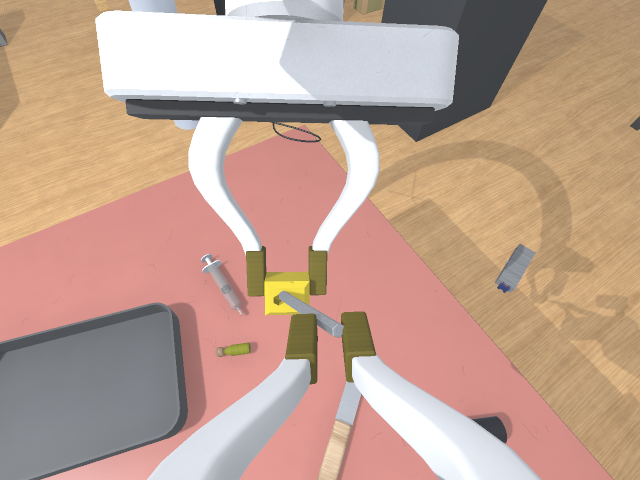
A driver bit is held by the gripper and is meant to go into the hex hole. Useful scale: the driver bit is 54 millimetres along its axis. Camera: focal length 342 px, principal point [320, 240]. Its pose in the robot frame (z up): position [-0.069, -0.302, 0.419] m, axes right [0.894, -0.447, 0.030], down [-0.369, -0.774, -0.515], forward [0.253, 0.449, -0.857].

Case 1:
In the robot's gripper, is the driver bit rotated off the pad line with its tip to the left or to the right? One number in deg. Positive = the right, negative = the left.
-25
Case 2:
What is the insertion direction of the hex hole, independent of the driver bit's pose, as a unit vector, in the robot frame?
[0.26, 0.64, -0.72]
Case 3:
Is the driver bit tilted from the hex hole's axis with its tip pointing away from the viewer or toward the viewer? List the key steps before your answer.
Tip at [283, 295]
50 mm back along its center line: [332, 327]
If it were straight, that would be at [278, 357]
The difference has a component of 28.0 px toward the viewer
At about 3.0 px/mm, that's 28.0 / 3.0 = 9.3 mm
Its tail end leans asin(9.3 / 50) = 11° that way, so its tip points away from the viewer
Final answer: Away
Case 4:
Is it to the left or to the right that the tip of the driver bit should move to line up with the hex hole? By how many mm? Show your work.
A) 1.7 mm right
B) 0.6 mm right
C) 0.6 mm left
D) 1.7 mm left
Tip at [283, 295], hex hole at [278, 300]
Gap along the axis ≈ 0.8 mm
Pushed straight in, it lands at [283, 294]
Its miss has a component of 3.9 px to the right
Scale that way ≈ 2.26 px/mm
Offset = 3.9 / 2.26 = 1.7 mm
Final answer: D
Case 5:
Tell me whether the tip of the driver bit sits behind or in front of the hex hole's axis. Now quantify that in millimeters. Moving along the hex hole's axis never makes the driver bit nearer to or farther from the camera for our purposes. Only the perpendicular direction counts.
In front, 2.7 mm
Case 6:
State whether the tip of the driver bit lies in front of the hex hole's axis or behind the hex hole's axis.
In front
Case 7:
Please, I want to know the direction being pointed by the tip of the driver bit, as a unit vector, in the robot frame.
[-0.11, 0.63, -0.77]
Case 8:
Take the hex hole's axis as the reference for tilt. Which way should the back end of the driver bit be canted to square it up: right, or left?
It should be canted left.
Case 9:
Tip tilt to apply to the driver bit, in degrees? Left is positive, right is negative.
-18°
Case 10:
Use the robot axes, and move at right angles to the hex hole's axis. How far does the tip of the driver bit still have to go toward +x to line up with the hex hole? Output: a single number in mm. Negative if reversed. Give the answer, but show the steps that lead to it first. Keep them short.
Move to the right ≈ -1.7 mm, along [0.88, -0.46, -0.10]
Move away from the viewer ≈ 2.7 mm, along [-0.40, -0.61, -0.68]
x: -1.7 × 0.88 + 2.7 × -0.4 = -2.6 mm
Final answer: -2.6
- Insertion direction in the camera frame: [-0.08, -0.22, 0.97]
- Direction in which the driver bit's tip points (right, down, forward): [-0.40, -0.05, 0.91]
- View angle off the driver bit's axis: 21°
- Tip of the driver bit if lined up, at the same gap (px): [278, 300]
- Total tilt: 21°
